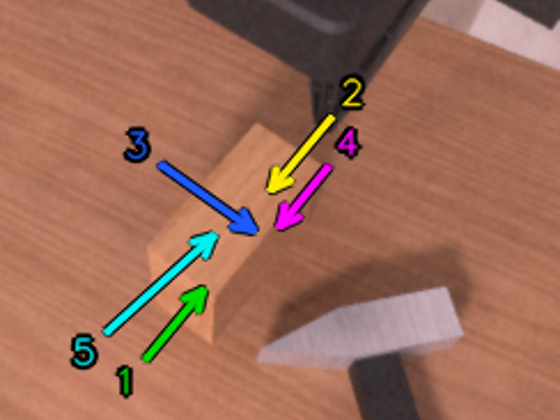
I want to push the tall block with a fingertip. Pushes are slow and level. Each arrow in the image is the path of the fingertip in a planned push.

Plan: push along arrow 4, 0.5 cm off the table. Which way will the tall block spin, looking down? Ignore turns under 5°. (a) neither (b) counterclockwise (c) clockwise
a
